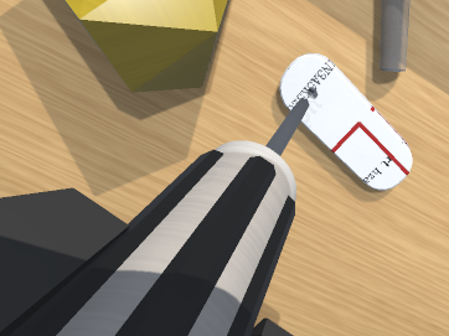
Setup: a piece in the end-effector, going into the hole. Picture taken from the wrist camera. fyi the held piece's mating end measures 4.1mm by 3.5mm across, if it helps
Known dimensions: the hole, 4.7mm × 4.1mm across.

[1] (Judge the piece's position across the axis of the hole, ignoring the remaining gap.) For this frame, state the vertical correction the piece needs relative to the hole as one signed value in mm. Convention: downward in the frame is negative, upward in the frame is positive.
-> -1 mm
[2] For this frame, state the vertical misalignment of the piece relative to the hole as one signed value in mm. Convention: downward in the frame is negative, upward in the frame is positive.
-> +1 mm
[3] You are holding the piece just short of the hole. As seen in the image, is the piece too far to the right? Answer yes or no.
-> Yes
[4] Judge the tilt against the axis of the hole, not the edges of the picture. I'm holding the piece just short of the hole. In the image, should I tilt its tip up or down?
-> Down
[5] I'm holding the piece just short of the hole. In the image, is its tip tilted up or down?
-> Up
